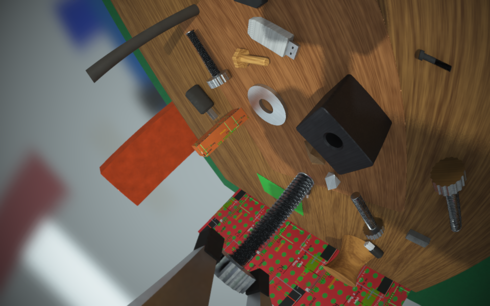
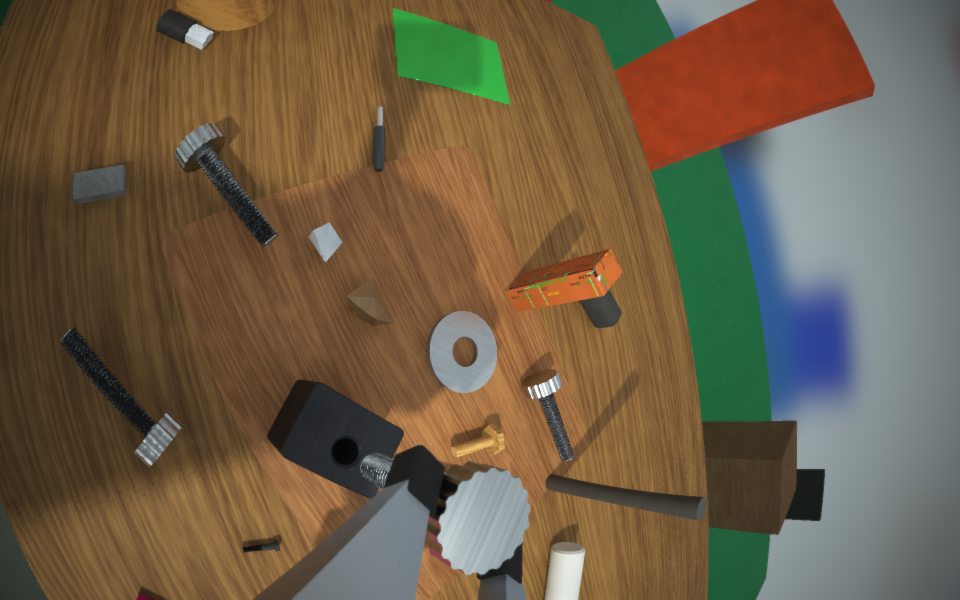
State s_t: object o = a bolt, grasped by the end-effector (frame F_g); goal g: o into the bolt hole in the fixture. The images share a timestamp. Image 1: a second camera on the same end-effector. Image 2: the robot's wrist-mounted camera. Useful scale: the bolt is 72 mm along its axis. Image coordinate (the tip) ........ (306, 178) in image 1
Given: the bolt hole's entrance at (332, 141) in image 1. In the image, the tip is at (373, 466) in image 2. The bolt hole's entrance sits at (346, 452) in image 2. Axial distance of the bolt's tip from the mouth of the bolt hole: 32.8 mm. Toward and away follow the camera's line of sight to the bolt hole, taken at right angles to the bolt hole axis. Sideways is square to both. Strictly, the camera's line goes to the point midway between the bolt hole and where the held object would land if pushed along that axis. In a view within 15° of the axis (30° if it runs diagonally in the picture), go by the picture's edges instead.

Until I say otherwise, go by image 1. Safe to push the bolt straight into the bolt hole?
Yes. It's lined up and straight, so push it straight in.
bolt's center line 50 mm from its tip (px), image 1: (250, 245)
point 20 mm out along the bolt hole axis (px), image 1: (317, 162)
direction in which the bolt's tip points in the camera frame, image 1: [0.66, -0.67, 0.33]
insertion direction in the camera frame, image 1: [0.67, -0.67, 0.32]
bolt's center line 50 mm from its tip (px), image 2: (440, 501)
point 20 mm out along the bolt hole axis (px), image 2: (362, 460)
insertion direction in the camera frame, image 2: [-0.61, 0.14, 0.78]
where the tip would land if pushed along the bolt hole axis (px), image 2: (346, 451)
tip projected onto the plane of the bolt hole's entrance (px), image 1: (333, 142)
